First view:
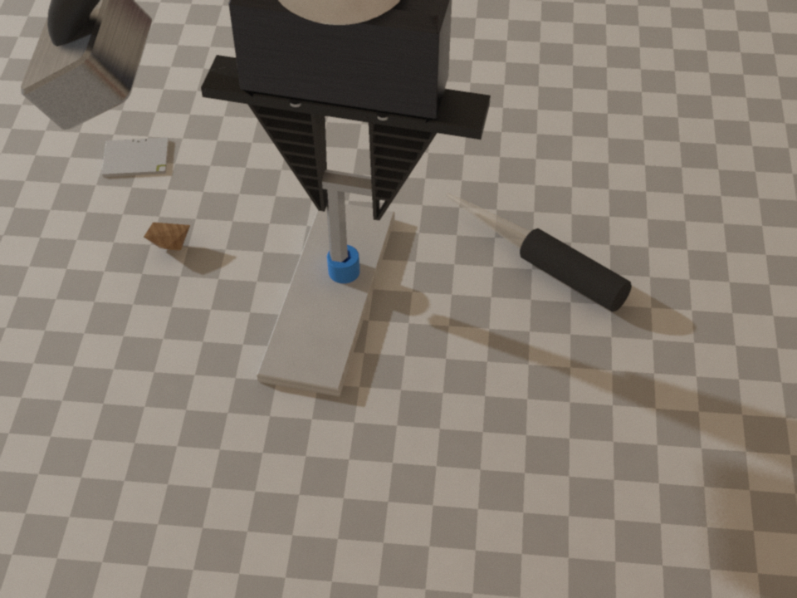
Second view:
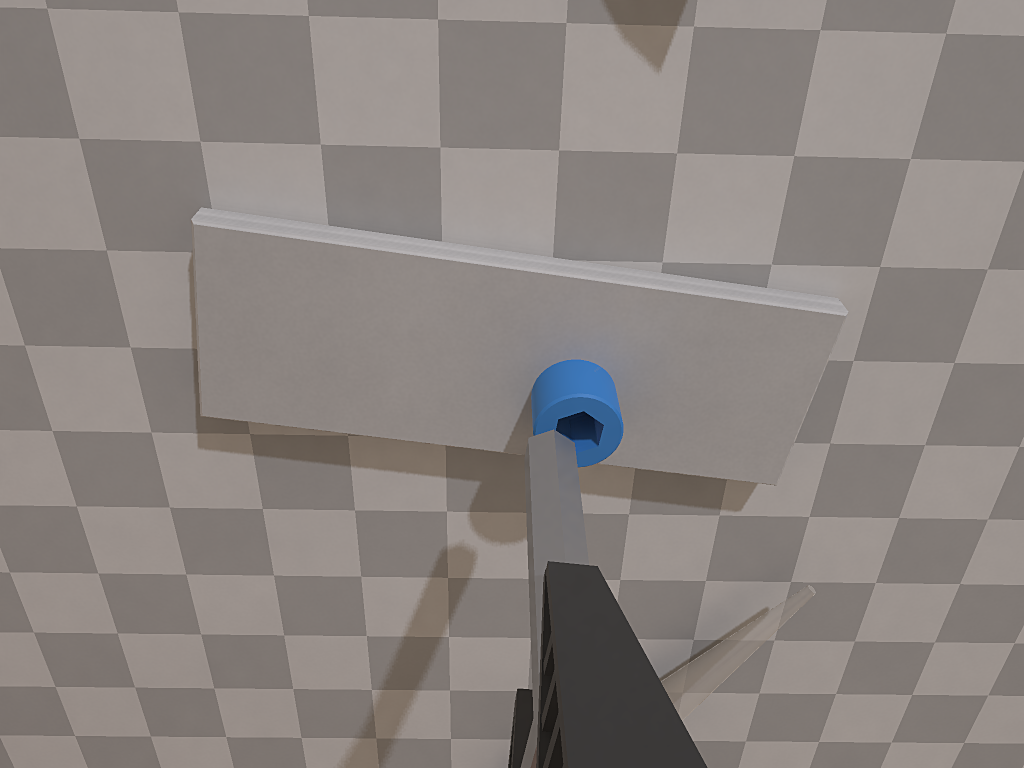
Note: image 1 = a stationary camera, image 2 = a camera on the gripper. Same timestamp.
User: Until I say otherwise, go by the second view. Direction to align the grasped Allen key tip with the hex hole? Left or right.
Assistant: right

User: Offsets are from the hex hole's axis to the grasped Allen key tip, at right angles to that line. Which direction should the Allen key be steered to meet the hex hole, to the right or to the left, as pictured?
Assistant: It should be steered to the right.

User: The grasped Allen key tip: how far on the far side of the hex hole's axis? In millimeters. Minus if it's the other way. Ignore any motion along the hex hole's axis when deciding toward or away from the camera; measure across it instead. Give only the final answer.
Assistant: -1.7

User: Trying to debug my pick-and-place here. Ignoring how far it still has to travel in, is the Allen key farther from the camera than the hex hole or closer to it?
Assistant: Closer

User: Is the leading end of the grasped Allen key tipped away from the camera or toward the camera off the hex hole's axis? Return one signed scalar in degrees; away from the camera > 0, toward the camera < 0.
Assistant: -1
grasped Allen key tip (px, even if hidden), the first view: [338, 256]
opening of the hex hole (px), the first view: [342, 255]
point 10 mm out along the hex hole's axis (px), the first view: [341, 241]
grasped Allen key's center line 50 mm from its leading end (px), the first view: [334, 178]
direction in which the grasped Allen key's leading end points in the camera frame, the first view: [0.00, 0.62, 0.79]
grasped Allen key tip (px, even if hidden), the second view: [549, 448]
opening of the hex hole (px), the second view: [578, 433]
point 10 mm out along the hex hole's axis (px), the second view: [583, 471]
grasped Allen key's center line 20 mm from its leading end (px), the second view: [556, 539]
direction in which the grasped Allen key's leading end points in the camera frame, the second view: [-0.01, -0.55, 0.84]
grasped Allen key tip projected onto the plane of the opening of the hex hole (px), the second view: [547, 427]
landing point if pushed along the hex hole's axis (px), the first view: [339, 264]
